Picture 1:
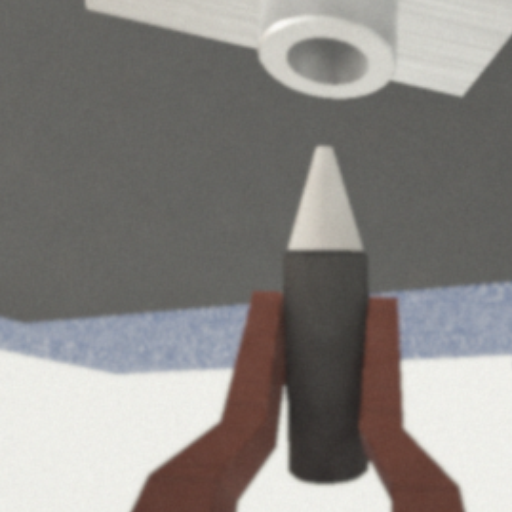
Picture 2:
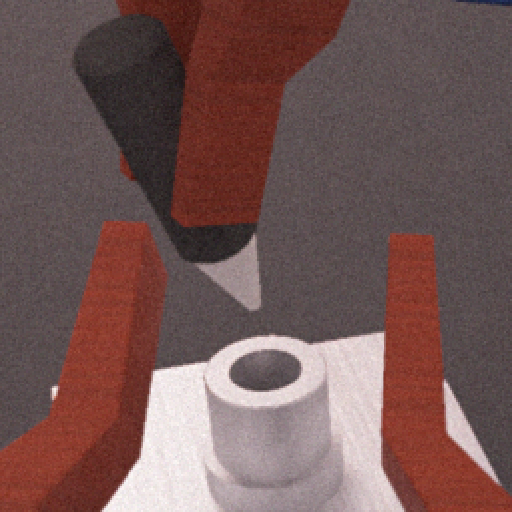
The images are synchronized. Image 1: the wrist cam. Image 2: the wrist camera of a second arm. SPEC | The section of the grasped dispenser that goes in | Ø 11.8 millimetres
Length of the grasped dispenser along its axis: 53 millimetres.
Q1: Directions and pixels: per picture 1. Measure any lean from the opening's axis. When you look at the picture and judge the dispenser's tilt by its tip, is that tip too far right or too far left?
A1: The tip is too far left.
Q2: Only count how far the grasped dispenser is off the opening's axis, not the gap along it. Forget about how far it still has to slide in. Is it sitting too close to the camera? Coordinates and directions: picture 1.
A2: No
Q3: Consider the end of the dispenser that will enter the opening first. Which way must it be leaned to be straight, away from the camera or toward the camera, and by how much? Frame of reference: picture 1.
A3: Away from the camera, 18°
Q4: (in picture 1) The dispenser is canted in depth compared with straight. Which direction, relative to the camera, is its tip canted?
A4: Toward the camera
